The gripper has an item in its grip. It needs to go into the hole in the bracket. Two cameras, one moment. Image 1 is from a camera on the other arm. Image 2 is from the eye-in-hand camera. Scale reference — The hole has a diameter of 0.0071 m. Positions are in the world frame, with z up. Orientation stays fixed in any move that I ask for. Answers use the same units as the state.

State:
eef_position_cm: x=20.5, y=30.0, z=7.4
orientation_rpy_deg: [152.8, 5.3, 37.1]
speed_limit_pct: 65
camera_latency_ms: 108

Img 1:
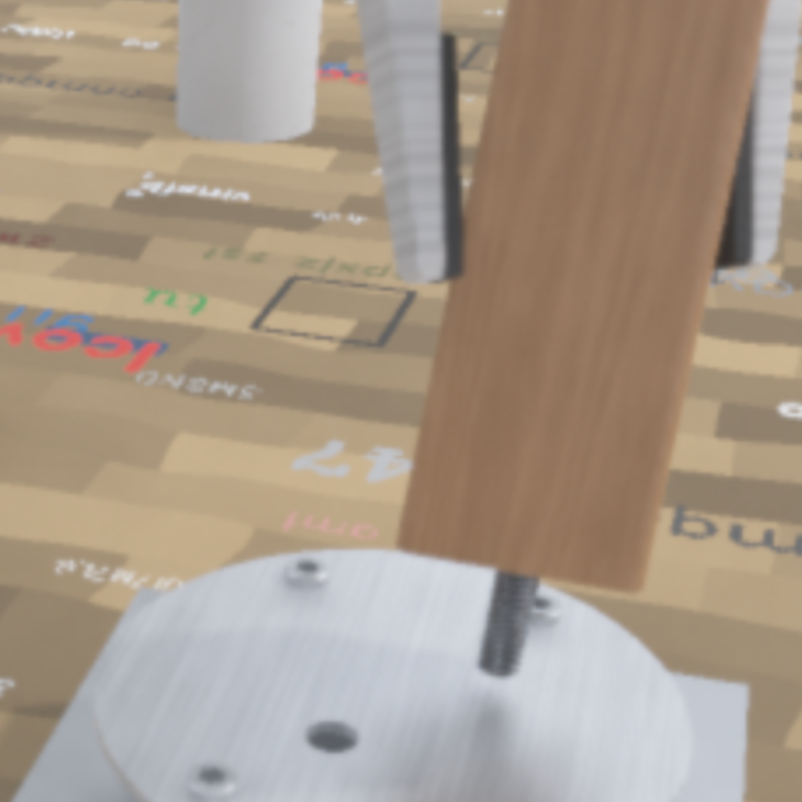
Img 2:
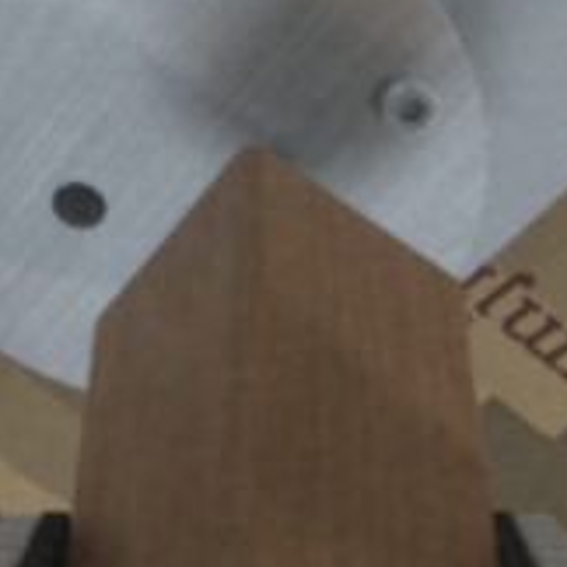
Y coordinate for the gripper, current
30.0

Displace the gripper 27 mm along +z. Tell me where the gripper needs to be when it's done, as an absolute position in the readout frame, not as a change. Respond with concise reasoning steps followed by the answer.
Now at x=20.5, y=30.0, z=7.4
Move by x=0.0, y=0.0, z=2.7
x: 20.5 + 0.0 = 20.5
y: 30.0 + 0.0 = 30.0
z: 7.4 + 2.7 = 10.1
So: x=20.5, y=30.0, z=10.1

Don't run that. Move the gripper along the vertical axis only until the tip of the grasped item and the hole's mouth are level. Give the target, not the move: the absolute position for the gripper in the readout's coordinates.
x=20.5, y=30.0, z=7.1
